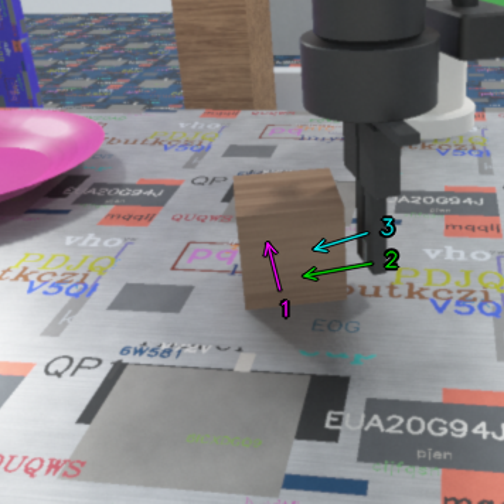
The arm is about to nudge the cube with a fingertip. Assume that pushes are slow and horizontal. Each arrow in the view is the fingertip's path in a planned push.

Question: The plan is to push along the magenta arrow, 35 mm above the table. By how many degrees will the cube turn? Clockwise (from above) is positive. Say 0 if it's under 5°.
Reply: 21
